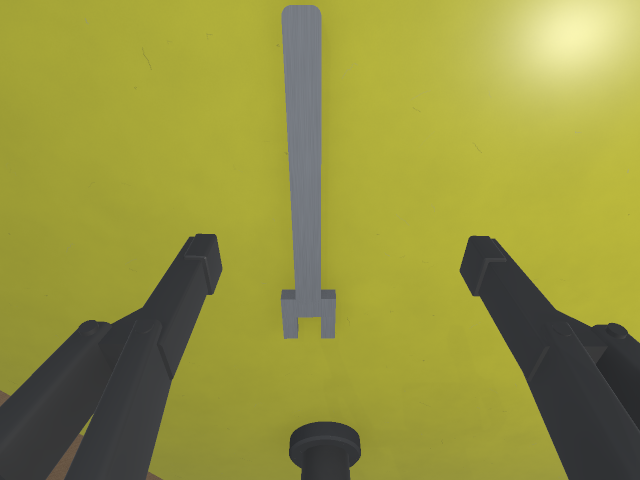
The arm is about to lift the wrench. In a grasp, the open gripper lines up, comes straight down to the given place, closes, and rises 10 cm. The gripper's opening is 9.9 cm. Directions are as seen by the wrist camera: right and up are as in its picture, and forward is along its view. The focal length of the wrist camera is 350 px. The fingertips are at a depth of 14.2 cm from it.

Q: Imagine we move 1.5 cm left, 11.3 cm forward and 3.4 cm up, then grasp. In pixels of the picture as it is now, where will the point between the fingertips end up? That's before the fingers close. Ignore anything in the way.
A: [312, 201]

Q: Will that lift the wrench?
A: Yes

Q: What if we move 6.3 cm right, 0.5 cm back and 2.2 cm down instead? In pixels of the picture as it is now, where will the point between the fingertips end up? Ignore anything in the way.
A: [503, 309]

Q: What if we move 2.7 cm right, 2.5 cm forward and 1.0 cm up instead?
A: [394, 231]

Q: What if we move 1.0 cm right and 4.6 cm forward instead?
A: [355, 250]

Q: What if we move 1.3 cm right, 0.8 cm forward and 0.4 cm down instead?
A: [371, 261]
